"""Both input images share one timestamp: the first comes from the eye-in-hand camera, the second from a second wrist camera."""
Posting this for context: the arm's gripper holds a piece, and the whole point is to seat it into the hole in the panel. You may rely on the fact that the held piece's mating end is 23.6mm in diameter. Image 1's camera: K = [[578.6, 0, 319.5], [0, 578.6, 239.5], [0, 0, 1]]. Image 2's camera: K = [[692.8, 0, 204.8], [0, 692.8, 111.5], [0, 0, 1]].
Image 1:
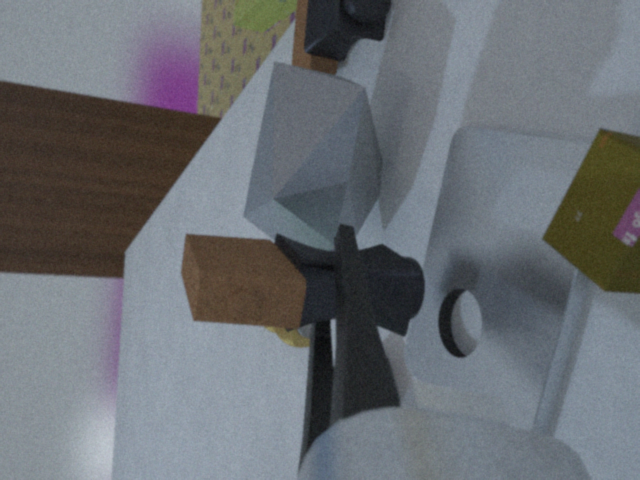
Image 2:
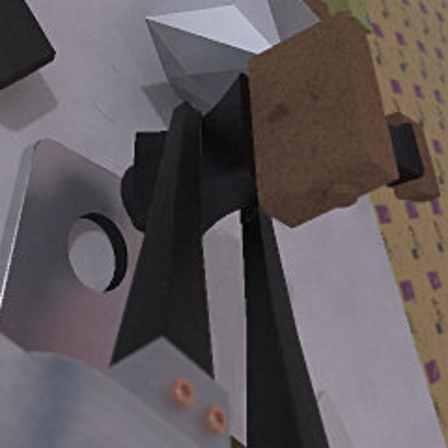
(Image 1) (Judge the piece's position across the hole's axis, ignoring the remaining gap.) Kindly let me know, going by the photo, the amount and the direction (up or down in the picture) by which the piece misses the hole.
Up, 11.5 mm
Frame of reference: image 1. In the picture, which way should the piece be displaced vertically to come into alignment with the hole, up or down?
Down
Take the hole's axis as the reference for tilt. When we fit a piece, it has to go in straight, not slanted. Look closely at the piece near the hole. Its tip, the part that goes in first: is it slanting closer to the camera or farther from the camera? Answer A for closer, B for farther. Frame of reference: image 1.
A
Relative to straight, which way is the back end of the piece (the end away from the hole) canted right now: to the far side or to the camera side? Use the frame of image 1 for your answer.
Far side
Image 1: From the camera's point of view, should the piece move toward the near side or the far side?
Toward the near side.
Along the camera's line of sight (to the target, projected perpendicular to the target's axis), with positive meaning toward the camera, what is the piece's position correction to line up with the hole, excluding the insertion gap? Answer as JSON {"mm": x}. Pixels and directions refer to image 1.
{"mm": 13.8}
